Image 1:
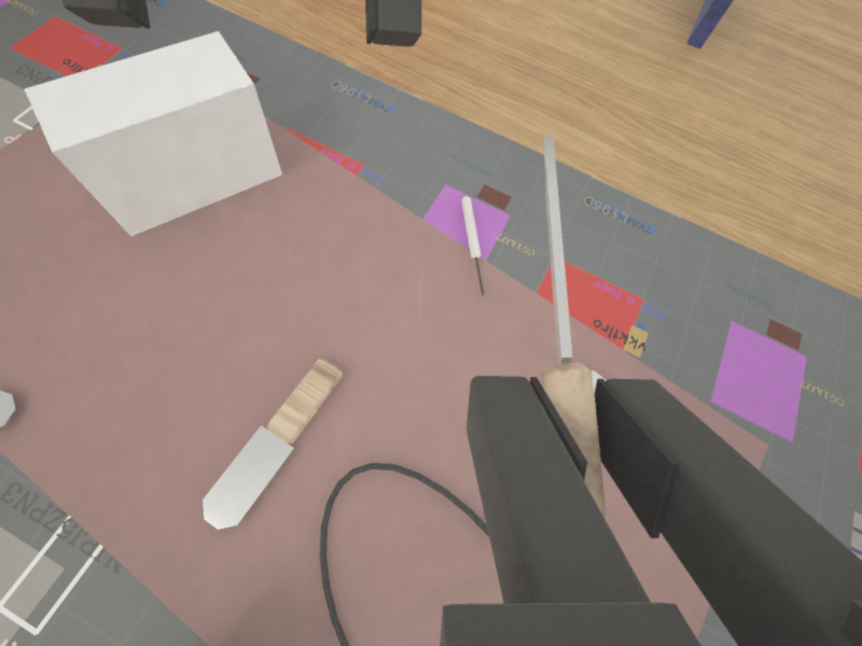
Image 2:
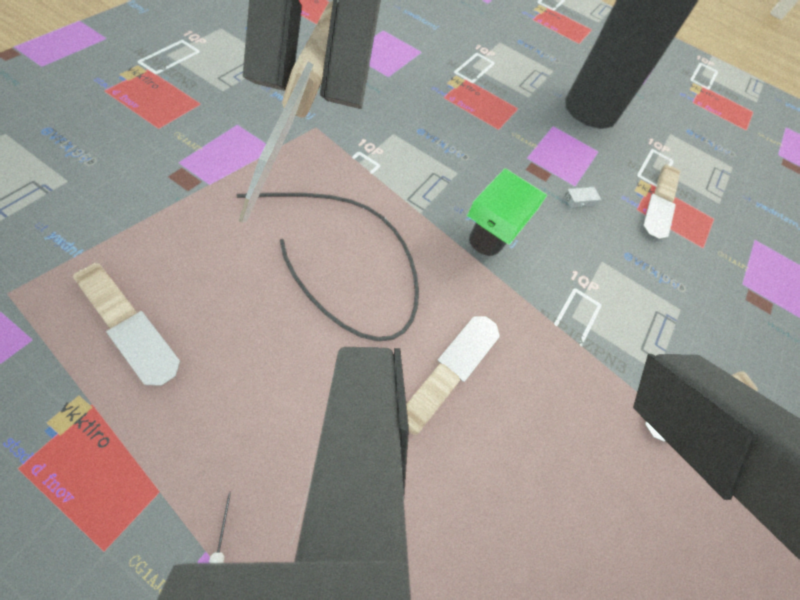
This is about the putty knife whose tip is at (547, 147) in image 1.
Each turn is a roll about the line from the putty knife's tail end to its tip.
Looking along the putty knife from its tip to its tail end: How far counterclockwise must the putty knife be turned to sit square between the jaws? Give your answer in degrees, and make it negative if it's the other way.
+19
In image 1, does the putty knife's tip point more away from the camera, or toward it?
Away
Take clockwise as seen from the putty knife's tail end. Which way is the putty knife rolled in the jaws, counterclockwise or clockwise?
Counterclockwise
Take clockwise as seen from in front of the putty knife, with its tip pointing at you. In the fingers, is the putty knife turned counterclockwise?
No
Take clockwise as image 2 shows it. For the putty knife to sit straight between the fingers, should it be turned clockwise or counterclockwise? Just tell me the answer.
Counterclockwise
